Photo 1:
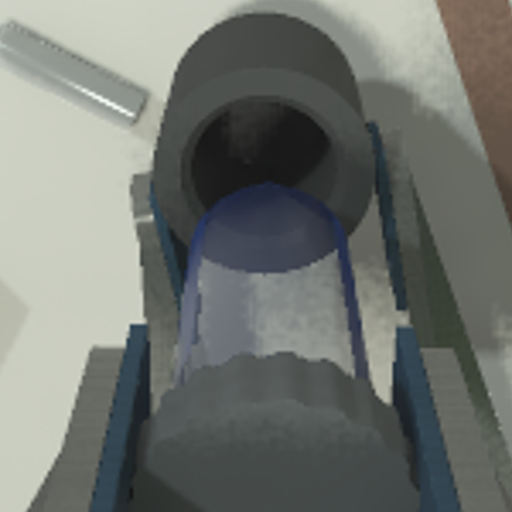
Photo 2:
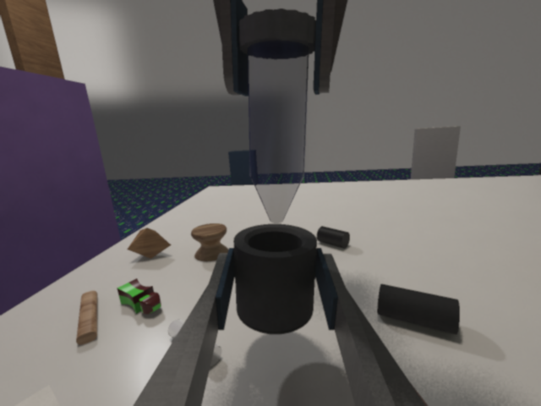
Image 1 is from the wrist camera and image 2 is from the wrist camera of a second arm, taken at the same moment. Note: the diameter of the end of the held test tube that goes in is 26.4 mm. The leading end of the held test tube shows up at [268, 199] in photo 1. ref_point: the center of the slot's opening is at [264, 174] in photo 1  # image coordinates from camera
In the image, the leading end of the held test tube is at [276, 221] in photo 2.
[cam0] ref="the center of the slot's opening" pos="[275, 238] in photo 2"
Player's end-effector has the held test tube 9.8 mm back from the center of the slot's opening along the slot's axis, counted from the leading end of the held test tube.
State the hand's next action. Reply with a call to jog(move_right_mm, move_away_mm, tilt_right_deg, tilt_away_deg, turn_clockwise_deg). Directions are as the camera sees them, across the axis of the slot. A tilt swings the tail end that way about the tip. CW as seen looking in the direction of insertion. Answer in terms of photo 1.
jog(-0.8, -0.8, 0, 0, 0)
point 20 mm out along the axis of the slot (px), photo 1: [264, 219]
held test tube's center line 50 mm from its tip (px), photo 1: [270, 343]
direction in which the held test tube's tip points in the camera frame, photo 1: [-0.01, -0.39, 0.92]
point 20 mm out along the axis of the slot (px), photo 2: [275, 201]
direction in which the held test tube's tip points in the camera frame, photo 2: [0.00, 0.96, 0.27]
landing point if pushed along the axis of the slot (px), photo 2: [276, 238]
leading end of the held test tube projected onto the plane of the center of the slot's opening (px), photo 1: [268, 178]
